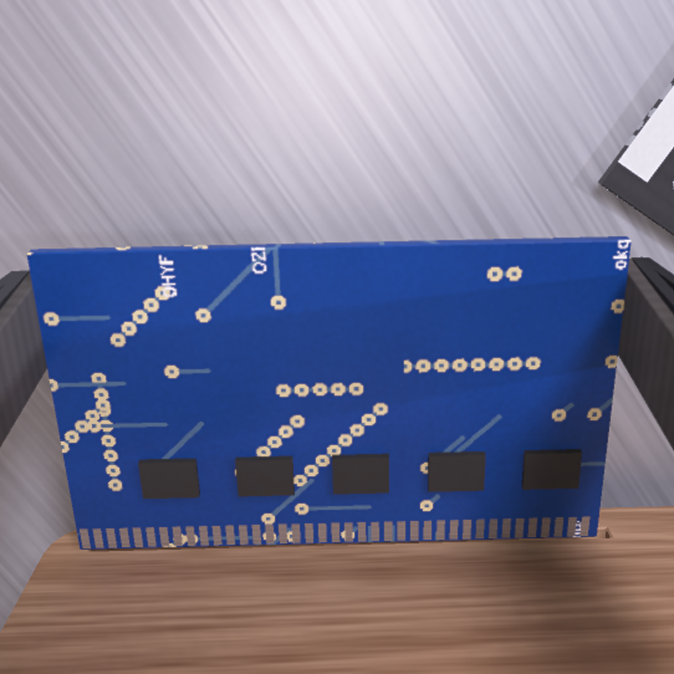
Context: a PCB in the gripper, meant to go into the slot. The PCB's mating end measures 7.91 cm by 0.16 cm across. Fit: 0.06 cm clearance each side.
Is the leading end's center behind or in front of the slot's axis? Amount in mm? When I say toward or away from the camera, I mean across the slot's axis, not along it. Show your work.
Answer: Leading end at (339, 540), slot at (352, 539)
Gap along the axis ≈ 0.5 mm
Pushed straight in, it lands at (339, 543)
Its miss has a component of 4.1 px toward the viewer
Scale that way ≈ 3.39 px/mm
Offset = 4.1 / 3.39 = 1.2 mm
Answer: In front, 1.2 mm

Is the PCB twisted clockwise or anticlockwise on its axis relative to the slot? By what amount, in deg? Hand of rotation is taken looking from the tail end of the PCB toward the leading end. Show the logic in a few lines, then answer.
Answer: Across its leading end, its midline runs from (93, 546) to (584, 534)
Matched to the slot, that would run from (92, 548) to (583, 532)
So it's rolled about 1° clockwise
Answer: Clockwise, 1°

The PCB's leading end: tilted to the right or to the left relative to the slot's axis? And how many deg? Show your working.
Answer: Leading end at (339, 540)
30 mm back along its center line: (333, 369)
If it were straight, that would be at (335, 356)
The difference has a component of 1.6 px to the left
At about 7.03 px/mm, that's 1.6 / 7.03 = 0.2 mm
Its tail end leans asin(0.2 / 30) = 0° that way
Answer: 0°

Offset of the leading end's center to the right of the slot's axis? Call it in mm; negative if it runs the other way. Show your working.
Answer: Leading end at (339, 540), slot at (352, 539)
Gap along the axis ≈ 0.5 mm
Pushed straight in, it lands at (339, 543)
Its miss has a component of 13.0 px to the left
Scale that way ≈ 6.47 px/mm
Offset = 13.0 / 6.47 = 2.0 mm
Answer: -2.0

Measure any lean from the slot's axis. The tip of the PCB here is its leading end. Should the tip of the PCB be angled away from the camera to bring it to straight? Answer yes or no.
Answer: no

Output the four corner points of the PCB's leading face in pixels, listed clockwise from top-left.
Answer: (94, 543), (582, 531), (585, 537), (91, 550)

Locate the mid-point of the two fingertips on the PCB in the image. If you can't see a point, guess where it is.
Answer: (332, 305)

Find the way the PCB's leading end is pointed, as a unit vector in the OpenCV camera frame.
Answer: [0.02, 0.90, 0.43]

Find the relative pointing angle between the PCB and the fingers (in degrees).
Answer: 90°

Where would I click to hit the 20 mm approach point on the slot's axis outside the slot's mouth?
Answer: (350, 420)
